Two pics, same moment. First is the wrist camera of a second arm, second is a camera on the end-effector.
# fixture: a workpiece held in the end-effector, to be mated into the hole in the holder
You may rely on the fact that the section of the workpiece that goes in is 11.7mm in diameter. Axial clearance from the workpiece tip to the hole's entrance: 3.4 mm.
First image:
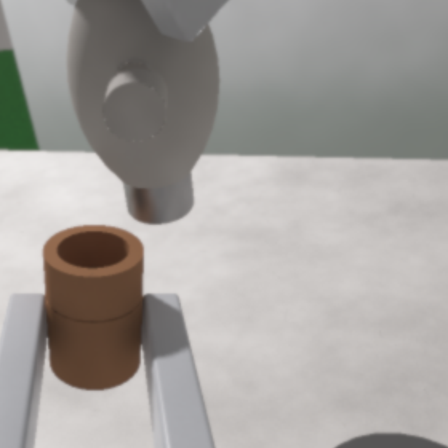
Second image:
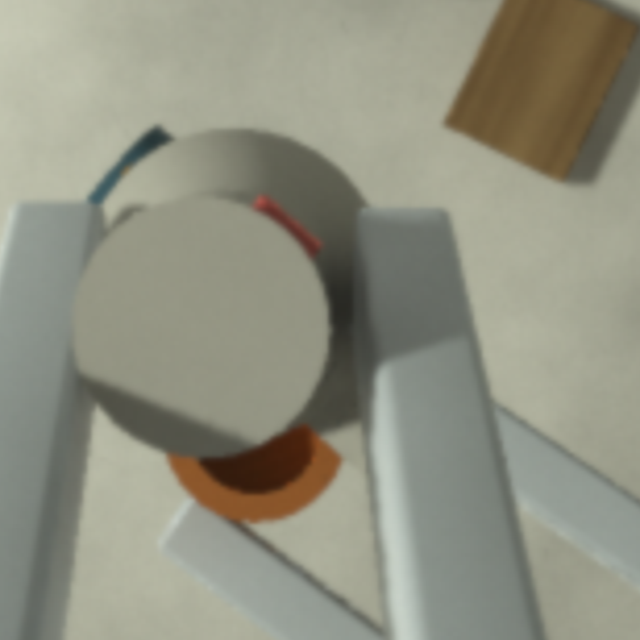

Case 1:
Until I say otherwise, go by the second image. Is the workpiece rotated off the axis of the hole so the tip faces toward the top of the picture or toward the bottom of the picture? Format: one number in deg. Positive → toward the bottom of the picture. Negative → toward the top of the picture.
-10
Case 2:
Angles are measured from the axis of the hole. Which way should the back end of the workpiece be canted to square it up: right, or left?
It should be canted right.
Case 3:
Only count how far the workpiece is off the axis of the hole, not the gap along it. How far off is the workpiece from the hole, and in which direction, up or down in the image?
14 mm up
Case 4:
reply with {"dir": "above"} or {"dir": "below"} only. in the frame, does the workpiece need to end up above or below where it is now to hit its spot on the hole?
{"dir": "below"}
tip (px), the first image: [160, 207]
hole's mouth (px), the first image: [93, 248]
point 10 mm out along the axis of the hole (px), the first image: [92, 194]
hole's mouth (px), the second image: [254, 424]
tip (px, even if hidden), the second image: [253, 259]
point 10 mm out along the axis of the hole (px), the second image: [252, 424]
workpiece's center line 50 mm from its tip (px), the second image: [206, 318]
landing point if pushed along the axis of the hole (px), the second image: [253, 263]
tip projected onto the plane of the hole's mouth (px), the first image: [160, 224]
